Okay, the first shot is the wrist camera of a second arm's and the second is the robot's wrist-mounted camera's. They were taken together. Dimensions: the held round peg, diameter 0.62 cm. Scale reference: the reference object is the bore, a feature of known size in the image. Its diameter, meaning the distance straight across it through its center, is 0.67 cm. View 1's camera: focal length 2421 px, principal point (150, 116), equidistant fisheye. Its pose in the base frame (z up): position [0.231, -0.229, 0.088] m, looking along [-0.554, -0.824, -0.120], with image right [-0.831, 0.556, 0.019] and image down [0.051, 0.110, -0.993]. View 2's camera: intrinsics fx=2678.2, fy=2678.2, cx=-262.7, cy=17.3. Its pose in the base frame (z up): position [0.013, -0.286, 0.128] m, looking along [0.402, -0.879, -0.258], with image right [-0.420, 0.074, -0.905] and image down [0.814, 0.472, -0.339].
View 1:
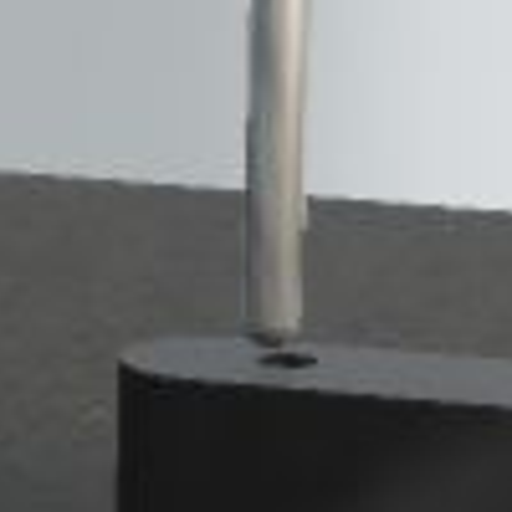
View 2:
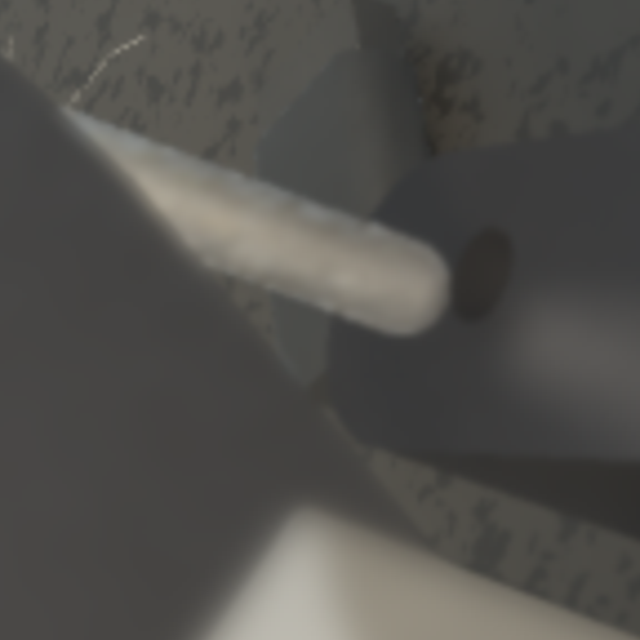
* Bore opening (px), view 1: (287, 360)
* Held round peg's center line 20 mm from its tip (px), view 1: (275, 161)
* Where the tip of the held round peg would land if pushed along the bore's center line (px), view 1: (269, 364)
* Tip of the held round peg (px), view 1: (270, 347)
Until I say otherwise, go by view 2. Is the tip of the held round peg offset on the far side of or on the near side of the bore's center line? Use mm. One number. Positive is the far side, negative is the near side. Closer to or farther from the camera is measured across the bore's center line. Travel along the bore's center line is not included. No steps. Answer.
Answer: 0.7
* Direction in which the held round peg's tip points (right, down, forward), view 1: [-0.02, 0.99, 0.12]
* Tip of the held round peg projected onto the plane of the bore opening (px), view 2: (462, 308)
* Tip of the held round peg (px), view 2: (439, 300)
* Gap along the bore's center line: 1.8 mm
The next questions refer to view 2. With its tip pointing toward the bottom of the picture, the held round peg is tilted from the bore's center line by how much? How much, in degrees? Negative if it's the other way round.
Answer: 0
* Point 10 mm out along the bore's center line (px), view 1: (290, 268)
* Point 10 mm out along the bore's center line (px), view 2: (353, 226)
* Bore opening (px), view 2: (481, 274)
